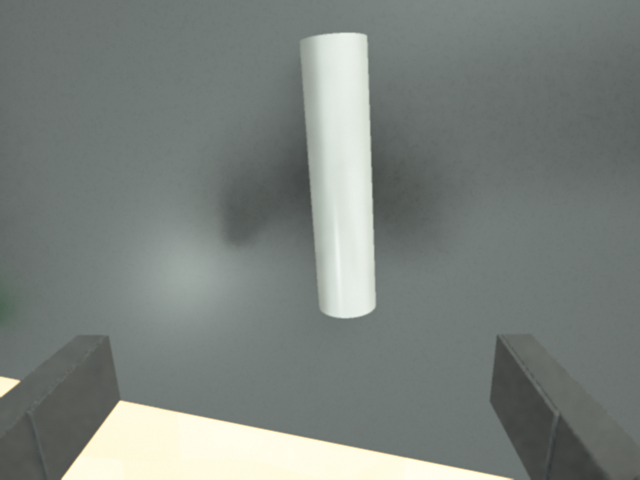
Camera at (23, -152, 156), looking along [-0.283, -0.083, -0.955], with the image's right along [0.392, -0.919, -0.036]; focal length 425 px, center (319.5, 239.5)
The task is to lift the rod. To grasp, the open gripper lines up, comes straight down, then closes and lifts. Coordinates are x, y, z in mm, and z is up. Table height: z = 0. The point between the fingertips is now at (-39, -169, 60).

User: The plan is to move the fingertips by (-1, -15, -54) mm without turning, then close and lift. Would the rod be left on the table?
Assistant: No
